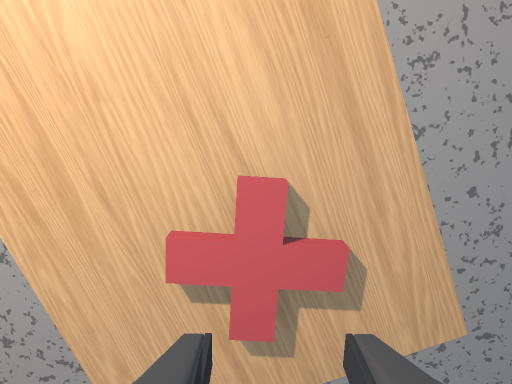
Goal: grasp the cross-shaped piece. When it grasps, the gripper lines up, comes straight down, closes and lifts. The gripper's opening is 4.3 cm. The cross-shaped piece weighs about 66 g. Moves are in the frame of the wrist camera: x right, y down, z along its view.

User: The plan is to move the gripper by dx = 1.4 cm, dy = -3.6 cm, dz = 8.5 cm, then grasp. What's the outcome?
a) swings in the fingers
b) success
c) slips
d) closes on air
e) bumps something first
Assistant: e

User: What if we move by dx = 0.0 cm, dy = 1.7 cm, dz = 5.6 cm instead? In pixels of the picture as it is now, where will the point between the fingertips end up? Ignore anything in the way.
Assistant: (270, 327)

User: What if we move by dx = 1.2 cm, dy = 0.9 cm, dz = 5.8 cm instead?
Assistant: (292, 309)

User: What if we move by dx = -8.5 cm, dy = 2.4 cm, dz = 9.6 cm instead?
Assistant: (133, 309)

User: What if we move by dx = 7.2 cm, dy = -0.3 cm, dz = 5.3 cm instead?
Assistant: (415, 288)

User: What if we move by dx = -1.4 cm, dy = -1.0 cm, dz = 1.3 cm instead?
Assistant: (237, 302)

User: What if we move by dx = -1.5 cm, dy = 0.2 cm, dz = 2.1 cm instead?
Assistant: (235, 326)
